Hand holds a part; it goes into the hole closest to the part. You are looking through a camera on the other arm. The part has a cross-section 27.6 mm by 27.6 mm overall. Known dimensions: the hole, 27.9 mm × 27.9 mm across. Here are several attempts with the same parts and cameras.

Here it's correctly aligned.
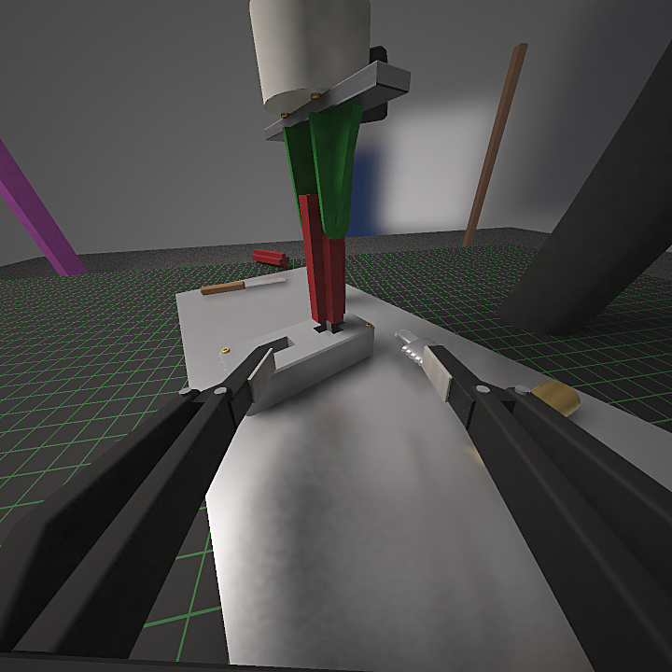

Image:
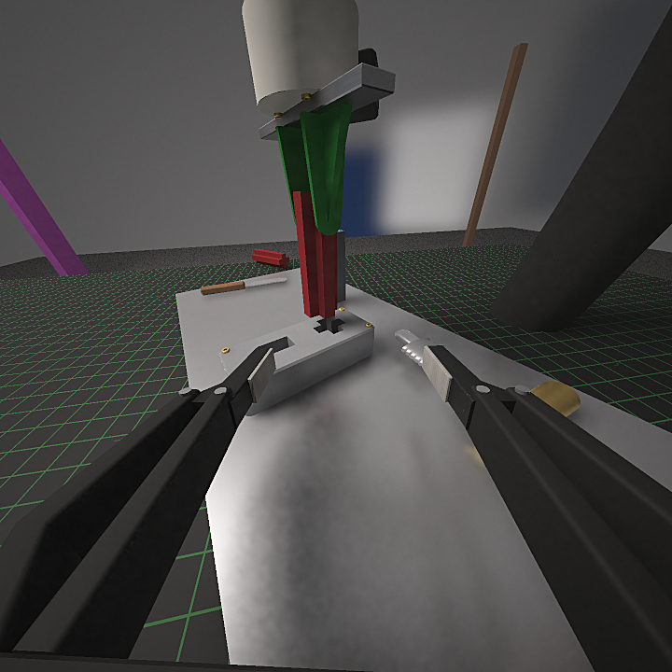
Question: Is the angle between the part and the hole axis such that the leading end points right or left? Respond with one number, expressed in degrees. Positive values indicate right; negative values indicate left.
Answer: -2
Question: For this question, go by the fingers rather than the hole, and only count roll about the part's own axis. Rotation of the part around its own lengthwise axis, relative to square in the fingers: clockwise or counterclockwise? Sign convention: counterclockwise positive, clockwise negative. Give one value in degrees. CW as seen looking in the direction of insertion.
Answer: 0
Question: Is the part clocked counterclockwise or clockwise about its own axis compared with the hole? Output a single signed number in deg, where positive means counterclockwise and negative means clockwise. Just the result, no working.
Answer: 0
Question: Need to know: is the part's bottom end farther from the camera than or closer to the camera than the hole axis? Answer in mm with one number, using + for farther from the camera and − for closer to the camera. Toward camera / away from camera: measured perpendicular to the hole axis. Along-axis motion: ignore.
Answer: +6.5
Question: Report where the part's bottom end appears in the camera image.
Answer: (321, 311)

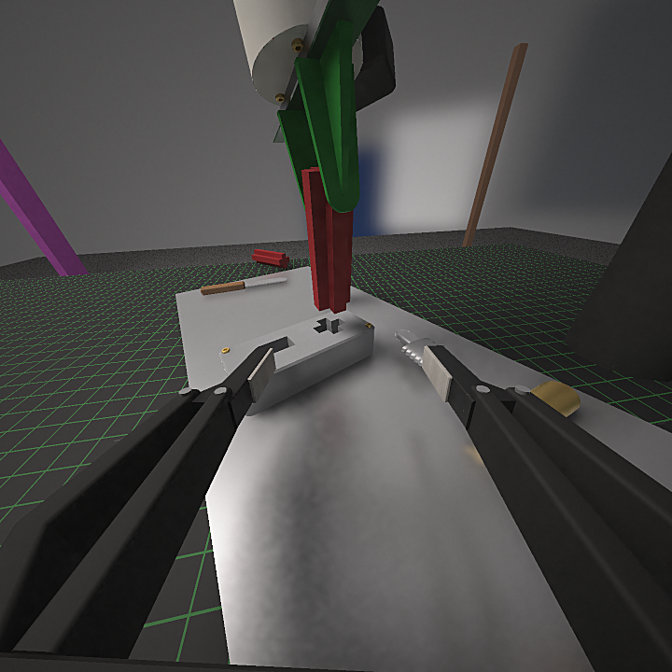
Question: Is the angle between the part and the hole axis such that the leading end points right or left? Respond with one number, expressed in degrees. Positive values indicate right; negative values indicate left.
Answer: -1
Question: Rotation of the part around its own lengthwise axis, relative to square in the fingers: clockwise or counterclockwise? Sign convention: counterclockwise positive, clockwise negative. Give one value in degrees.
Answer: -1
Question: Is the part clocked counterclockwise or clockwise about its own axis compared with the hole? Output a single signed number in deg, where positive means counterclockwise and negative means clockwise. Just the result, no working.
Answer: -8
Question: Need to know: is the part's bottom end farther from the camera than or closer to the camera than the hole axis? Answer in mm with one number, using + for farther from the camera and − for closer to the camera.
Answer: -2.3
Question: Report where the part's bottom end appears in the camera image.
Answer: (332, 303)

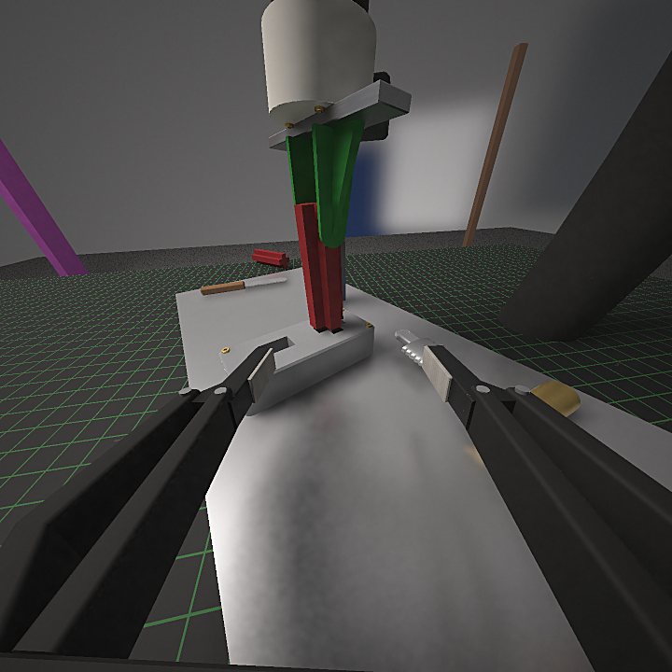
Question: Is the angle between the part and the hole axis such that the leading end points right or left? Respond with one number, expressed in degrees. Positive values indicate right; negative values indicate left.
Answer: +1
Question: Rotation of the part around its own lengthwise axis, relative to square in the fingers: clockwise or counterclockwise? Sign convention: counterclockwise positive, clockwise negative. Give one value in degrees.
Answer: 0
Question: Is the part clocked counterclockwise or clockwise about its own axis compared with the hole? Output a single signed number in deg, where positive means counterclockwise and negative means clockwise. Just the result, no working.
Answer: 0
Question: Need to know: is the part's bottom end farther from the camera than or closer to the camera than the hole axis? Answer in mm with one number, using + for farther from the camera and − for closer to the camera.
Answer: -1.3
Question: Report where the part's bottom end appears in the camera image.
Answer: (327, 321)

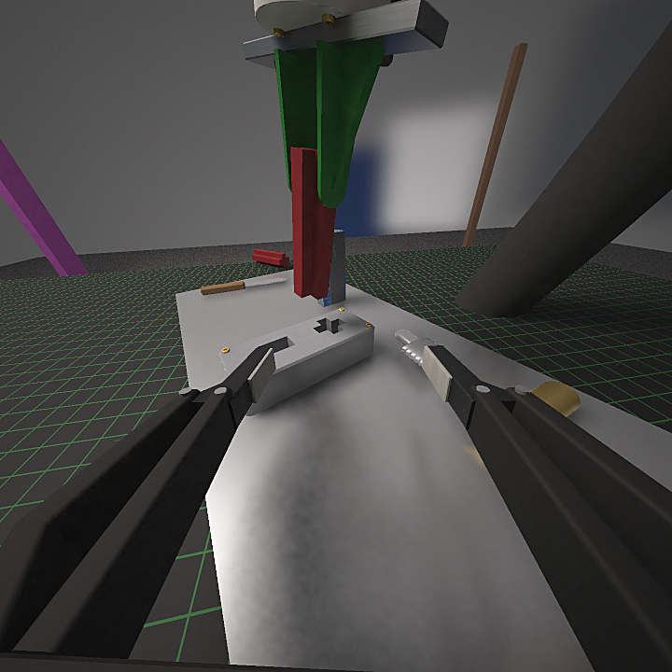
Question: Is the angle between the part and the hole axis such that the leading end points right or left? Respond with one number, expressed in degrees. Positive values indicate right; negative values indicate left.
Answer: -7
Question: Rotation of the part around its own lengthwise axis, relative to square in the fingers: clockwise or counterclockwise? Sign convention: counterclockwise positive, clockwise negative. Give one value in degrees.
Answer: 0
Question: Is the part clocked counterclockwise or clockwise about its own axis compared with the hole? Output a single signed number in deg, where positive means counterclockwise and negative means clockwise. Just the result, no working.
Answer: +8
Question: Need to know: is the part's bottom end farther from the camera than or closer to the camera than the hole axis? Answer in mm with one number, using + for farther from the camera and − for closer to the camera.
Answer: +4.5
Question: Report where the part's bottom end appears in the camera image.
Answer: (311, 290)

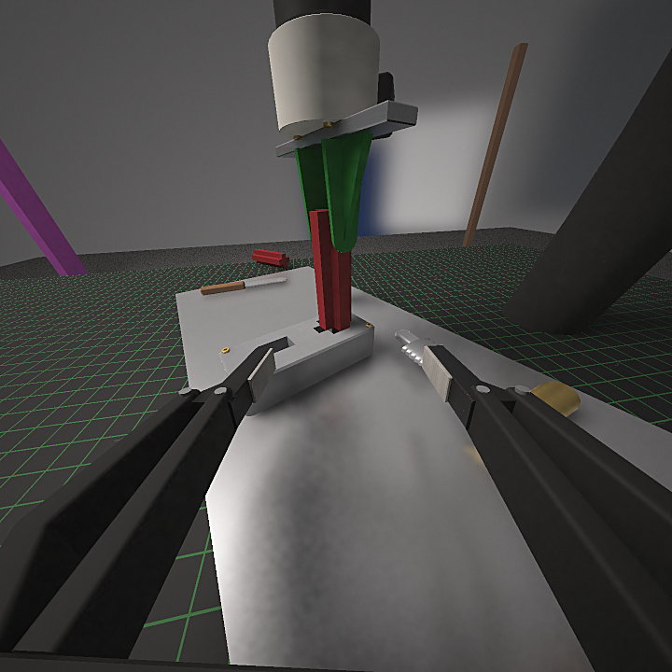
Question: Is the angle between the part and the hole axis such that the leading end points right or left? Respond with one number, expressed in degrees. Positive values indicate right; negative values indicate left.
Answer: 0
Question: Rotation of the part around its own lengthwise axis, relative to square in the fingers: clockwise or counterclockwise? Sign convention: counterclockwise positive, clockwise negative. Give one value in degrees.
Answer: 0
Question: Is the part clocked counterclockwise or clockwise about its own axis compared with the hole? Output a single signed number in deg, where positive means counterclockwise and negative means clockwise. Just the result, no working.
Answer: 0
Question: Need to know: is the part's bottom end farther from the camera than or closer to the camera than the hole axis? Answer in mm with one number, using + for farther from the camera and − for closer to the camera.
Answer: +3.2
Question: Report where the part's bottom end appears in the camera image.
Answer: (335, 323)

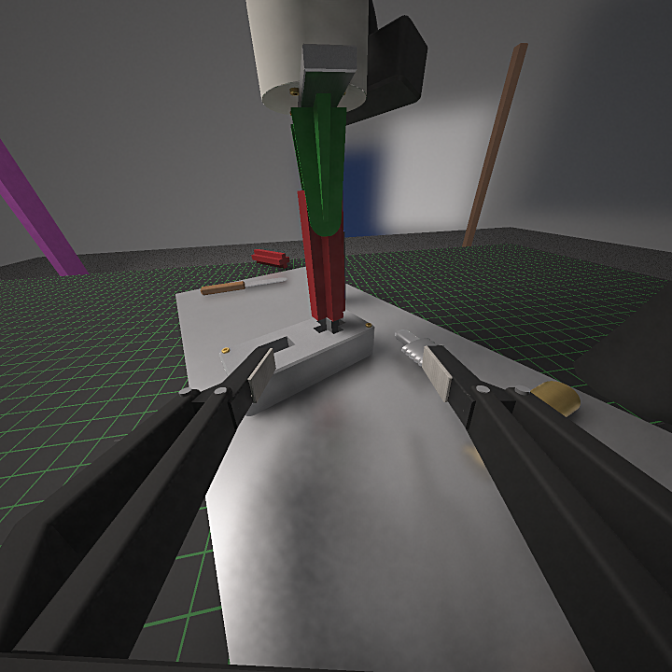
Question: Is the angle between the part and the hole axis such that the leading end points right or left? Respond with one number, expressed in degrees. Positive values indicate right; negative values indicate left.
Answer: 0
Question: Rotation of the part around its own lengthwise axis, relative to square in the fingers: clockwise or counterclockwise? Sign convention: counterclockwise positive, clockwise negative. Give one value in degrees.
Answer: +26
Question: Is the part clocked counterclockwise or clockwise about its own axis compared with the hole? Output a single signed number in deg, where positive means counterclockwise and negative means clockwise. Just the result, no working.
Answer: 0
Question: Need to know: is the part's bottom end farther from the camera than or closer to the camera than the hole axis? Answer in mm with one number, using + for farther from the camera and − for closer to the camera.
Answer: 0.0
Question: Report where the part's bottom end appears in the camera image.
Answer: (328, 313)

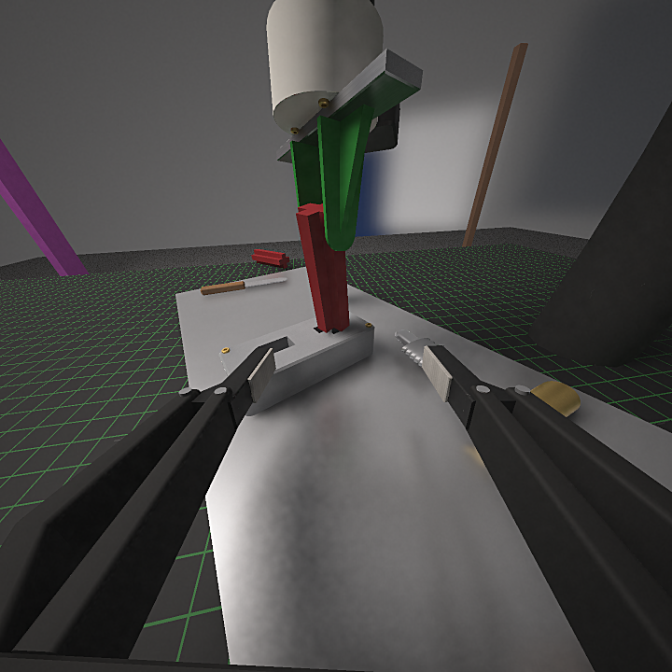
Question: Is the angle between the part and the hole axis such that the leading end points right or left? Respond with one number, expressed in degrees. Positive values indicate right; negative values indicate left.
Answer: +4
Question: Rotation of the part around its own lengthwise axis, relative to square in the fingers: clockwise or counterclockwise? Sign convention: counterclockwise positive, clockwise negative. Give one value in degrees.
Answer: +12
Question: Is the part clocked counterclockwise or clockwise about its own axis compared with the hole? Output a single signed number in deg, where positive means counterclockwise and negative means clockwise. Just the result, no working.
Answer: +11
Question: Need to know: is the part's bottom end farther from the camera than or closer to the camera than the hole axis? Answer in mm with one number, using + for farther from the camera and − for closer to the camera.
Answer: -2.0
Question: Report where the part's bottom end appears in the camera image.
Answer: (333, 322)
